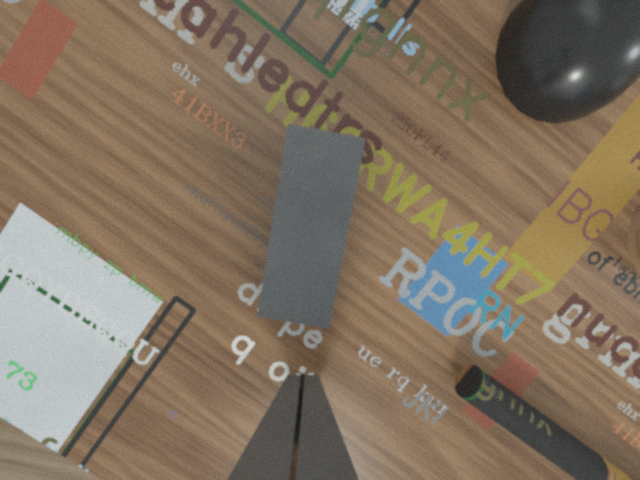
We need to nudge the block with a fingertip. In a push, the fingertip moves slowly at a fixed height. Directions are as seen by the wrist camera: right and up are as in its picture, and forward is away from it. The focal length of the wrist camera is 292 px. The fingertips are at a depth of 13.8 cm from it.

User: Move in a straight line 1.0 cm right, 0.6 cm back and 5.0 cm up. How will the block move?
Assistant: It slides, and turns counterclockwise by about 10° (seen from above).

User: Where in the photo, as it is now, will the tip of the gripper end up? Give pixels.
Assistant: (324, 282)

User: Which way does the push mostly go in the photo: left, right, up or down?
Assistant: up

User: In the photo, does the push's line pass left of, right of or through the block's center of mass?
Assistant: Right of it

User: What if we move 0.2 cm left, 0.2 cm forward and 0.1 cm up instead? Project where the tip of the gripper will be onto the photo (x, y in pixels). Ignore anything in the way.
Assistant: (299, 381)
